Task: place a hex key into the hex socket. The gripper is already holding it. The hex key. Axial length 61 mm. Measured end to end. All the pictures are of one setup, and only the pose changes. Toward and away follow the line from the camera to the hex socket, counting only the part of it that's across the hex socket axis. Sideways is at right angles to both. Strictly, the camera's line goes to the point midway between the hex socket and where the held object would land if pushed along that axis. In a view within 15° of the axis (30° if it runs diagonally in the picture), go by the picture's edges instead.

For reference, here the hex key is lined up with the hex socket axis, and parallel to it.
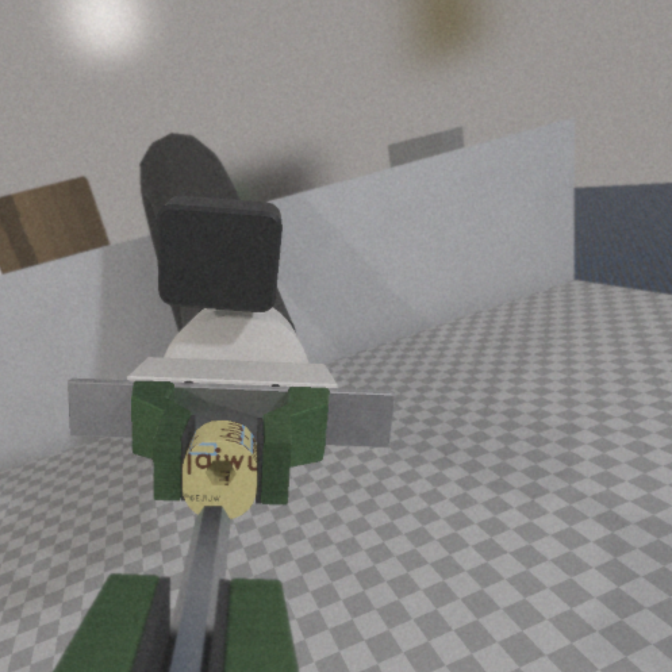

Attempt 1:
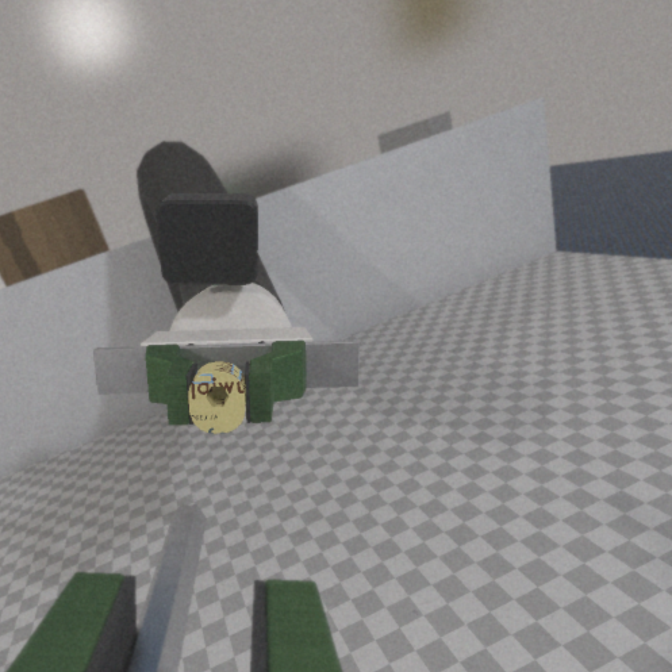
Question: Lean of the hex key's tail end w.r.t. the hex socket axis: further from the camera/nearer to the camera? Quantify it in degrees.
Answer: 0°
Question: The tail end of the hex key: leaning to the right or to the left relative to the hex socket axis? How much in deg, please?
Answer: 0°

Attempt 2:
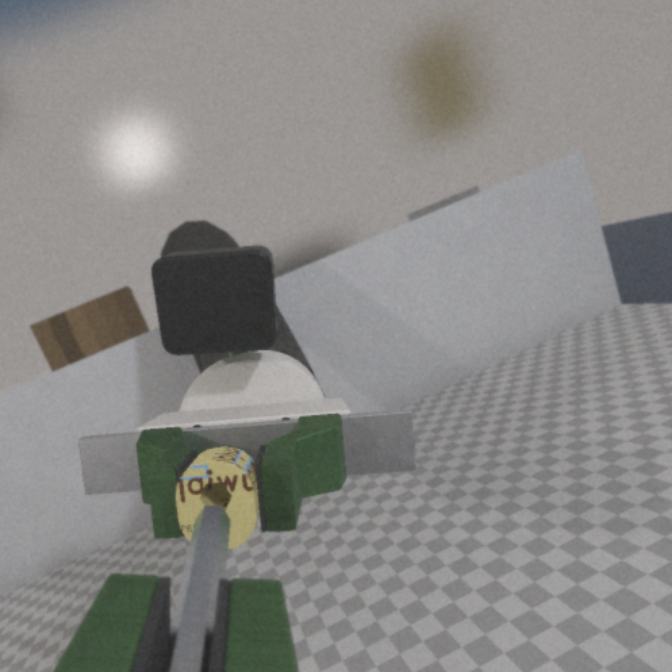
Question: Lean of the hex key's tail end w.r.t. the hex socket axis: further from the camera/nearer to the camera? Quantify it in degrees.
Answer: Further, 6°
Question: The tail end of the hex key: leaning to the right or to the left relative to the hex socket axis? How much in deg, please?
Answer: Right, 8°

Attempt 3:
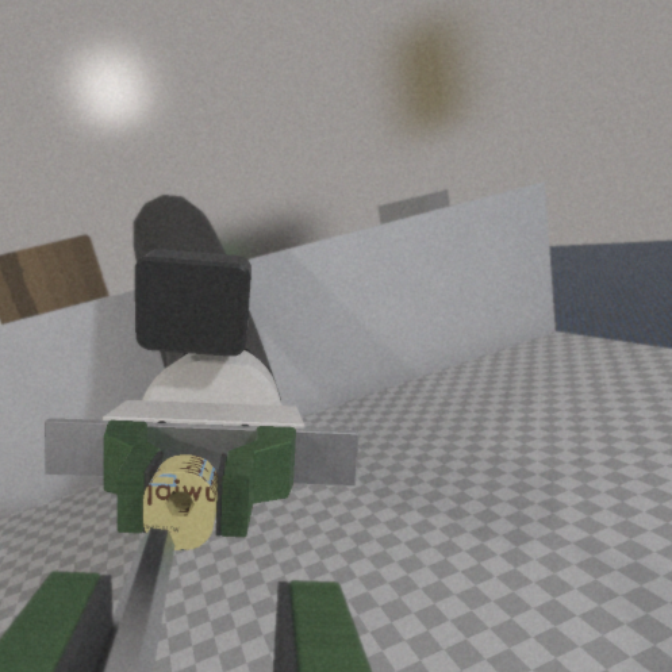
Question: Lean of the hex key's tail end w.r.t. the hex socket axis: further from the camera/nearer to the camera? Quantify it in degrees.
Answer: Nearer, 6°
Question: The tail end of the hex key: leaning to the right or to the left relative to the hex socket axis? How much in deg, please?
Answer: Right, 3°

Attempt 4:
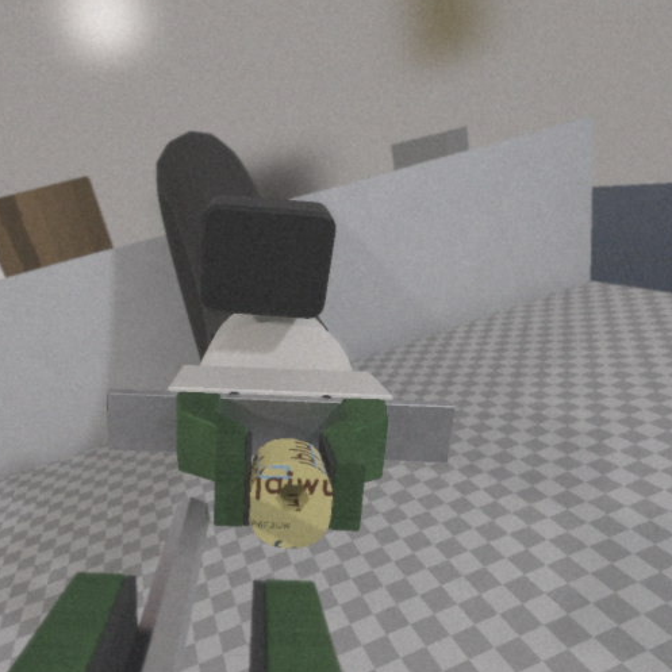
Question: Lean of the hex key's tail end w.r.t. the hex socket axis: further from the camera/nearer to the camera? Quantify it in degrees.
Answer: Further, 3°
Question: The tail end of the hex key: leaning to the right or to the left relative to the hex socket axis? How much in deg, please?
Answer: Left, 1°
